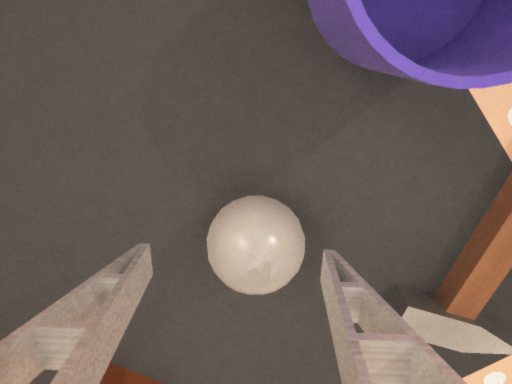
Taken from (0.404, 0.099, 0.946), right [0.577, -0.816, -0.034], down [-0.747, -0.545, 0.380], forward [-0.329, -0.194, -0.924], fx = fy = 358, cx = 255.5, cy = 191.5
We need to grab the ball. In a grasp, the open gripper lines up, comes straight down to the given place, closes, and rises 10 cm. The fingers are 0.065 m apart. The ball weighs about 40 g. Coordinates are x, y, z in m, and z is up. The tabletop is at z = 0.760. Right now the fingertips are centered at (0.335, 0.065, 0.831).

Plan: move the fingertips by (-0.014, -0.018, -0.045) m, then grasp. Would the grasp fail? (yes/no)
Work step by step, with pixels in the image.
Open fingertips: (195, 247) and (320, 251)
Their height above the table: 0.026 m
Way in: clear.
The fingers overlap it by 0.025 m from their tips.
Width at the pads: 0.050 m
Once gripped, the pads press on it head-on.
Weight: about 40 g
Center of mass: (255, 243), 0.003 m horizontally from the middle of where it's gripped
The pads can hold that.
Answer: no

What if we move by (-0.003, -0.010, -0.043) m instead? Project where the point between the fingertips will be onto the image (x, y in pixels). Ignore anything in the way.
(257, 227)

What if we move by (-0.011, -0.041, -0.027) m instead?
(298, 289)

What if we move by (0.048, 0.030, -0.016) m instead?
(246, 105)

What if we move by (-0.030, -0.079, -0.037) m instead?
(330, 334)

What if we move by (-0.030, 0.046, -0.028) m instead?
(122, 221)
